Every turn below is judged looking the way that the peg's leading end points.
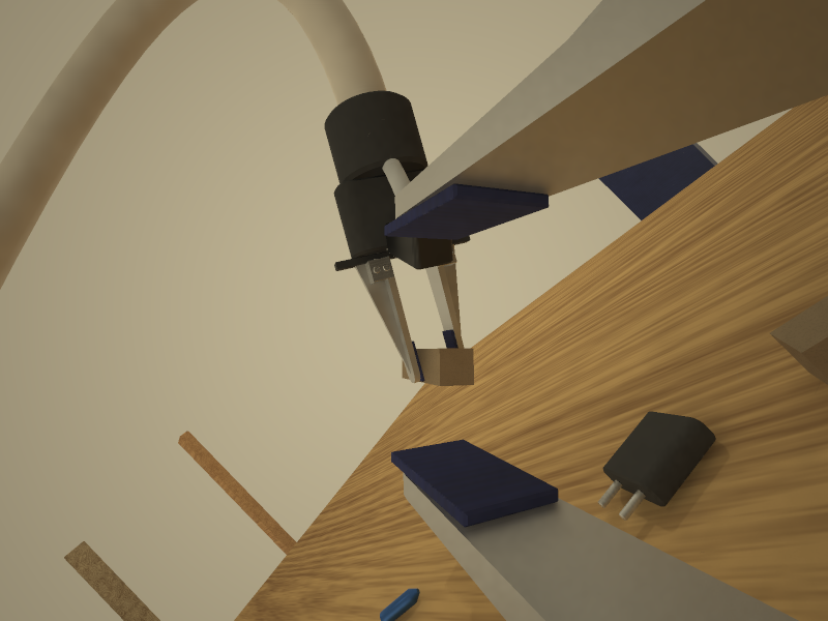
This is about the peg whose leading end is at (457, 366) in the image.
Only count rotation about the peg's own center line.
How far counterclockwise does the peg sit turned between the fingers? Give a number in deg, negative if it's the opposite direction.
15.5
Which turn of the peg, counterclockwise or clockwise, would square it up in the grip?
clockwise
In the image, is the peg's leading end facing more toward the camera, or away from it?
toward
